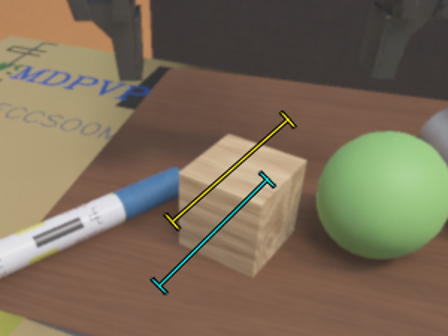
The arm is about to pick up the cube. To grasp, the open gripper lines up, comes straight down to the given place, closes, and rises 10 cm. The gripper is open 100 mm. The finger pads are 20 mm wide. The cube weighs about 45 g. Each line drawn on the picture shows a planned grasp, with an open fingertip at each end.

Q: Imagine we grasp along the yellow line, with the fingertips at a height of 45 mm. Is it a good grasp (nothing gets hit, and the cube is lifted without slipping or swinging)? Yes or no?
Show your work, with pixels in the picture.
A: Open fingertips: [172, 221] and [288, 119]
Way in: clear.
Between the pads: nothing. They close 3 mm short of it.
Answer: No
